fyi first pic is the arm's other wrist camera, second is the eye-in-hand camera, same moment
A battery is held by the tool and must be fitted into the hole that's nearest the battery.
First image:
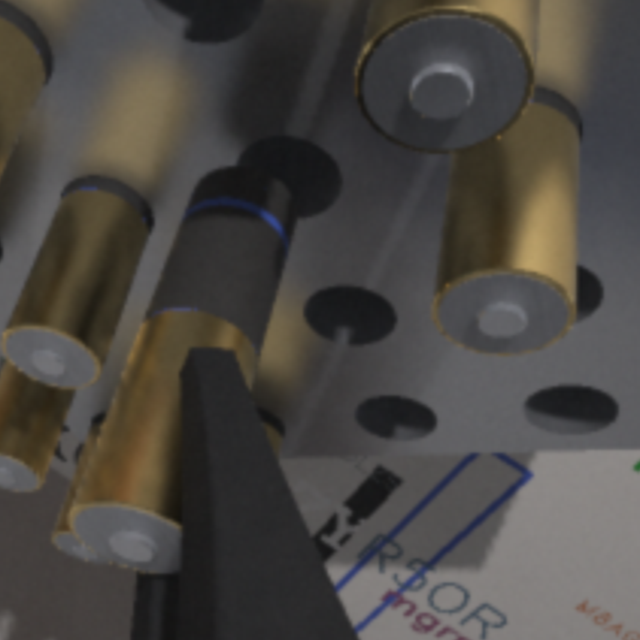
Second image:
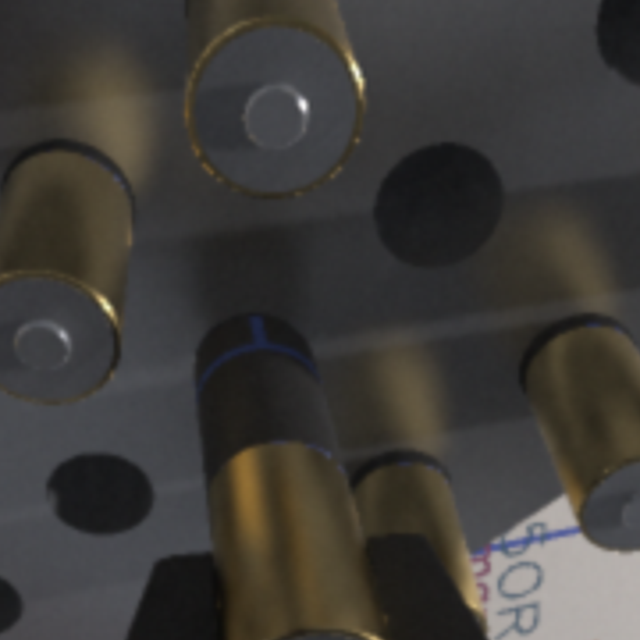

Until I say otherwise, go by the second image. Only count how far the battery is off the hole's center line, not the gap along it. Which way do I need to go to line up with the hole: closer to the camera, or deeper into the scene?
Deeper into the scene.
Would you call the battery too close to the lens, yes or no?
Yes
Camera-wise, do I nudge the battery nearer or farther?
farther
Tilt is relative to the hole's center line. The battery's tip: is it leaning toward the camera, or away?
away
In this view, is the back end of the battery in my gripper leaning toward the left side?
No
